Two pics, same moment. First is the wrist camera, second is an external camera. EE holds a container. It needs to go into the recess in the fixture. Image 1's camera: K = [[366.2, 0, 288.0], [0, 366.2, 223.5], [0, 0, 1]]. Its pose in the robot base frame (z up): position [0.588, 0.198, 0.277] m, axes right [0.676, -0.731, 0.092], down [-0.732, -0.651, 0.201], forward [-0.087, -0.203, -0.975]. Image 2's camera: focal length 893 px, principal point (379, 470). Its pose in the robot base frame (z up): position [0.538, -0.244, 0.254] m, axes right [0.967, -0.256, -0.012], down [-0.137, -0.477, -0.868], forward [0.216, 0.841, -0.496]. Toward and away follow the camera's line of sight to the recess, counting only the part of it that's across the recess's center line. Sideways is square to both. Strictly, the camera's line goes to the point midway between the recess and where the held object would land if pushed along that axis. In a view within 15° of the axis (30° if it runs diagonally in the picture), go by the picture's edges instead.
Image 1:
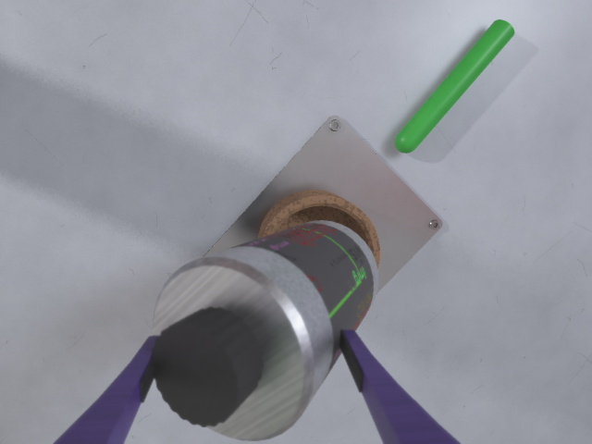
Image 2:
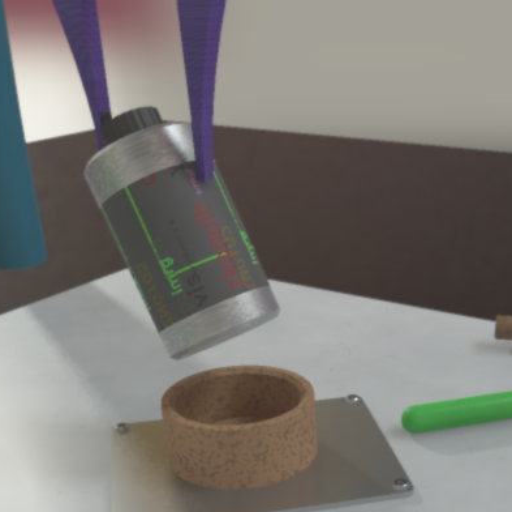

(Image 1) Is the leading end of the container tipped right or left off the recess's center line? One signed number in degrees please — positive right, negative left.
24

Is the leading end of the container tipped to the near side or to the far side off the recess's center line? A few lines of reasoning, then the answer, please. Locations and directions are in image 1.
Leading end at (324, 273)
50 mm back along its center line: (280, 307)
If it were straight, that would be at (351, 320)
The difference has a component of 38.0 px to the near side
At about 2.56 px/mm, that's 38.0 / 2.56 = 14.8 mm
Its back end leans asin(14.8 / 50) = 17° that way, so its leading end points to the far side
=> far side
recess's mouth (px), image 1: (320, 257)
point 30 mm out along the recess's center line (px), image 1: (331, 275)
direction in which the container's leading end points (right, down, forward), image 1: [0.41, -0.13, 0.90]
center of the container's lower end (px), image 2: (227, 337)
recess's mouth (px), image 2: (237, 394)
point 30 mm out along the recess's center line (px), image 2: (231, 332)
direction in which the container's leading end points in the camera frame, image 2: [0.40, 0.90, 0.16]
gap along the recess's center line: 27.1 mm
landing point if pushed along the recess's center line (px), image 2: (233, 393)
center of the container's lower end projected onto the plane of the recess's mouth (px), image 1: (315, 257)
